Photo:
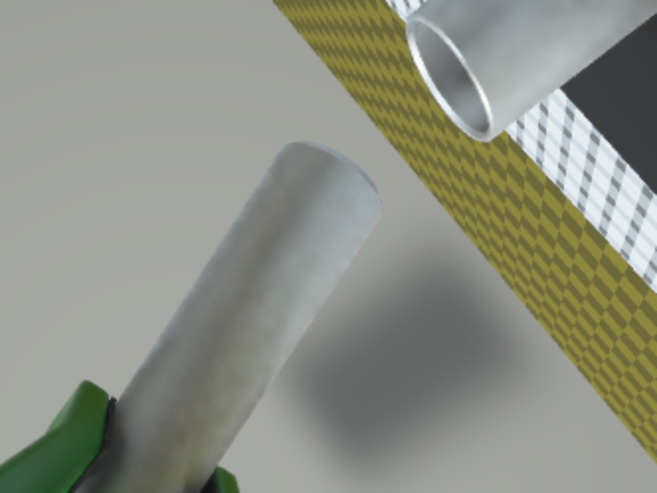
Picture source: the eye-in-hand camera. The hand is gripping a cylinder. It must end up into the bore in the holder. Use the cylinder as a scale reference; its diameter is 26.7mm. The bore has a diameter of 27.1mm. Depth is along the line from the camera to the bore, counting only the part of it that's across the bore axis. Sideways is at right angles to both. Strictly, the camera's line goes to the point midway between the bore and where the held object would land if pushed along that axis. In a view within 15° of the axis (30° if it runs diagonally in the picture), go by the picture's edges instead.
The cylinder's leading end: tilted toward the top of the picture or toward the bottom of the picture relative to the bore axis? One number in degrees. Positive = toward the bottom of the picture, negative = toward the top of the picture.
-17.9
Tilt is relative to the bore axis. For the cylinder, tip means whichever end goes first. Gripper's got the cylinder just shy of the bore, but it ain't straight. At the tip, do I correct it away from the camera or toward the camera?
Toward
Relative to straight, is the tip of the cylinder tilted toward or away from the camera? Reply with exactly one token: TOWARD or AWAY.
AWAY
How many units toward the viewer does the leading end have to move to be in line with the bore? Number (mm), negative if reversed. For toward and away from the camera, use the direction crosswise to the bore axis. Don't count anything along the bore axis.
-3.5
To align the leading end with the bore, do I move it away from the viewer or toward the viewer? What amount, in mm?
away, 3.5 mm
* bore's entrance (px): (447, 81)
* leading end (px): (335, 176)
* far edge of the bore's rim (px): (433, 92)
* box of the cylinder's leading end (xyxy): [292, 141, 379, 208]
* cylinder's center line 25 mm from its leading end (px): (273, 271)
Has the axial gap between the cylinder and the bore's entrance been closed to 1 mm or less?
no
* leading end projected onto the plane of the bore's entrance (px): (453, 81)
